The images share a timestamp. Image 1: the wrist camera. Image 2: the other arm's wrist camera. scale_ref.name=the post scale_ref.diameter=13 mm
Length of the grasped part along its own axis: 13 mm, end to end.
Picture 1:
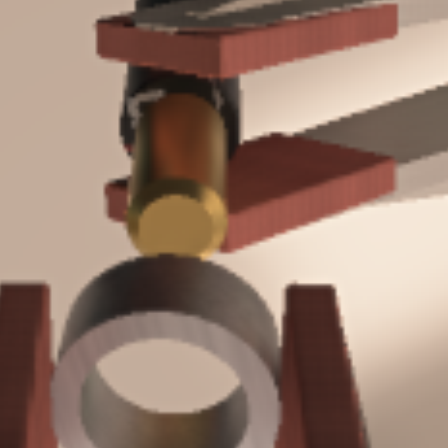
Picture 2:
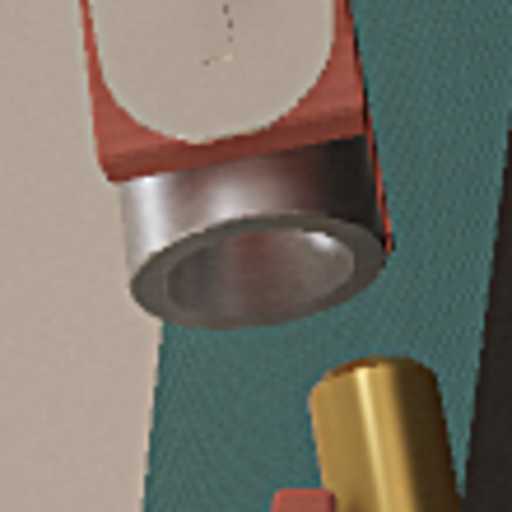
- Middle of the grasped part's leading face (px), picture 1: [171, 348]
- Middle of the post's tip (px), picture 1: [176, 229]
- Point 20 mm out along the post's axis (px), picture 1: [172, 313]
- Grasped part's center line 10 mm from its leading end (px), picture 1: [165, 395]
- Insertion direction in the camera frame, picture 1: [-0.01, -0.57, 0.82]
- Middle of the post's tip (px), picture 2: [370, 372]
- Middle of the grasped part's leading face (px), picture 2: [259, 275]
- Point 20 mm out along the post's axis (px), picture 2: [340, 193]
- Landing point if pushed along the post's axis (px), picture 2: [277, 391]
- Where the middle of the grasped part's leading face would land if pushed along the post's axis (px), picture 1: [173, 294]
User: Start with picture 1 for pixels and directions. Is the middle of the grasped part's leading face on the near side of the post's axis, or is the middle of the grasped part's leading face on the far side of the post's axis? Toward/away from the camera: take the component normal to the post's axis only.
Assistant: Far side
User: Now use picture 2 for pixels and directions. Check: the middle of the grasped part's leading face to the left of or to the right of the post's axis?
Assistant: Left
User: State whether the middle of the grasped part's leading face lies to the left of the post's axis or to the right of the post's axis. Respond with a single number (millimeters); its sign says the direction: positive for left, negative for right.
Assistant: +9.5
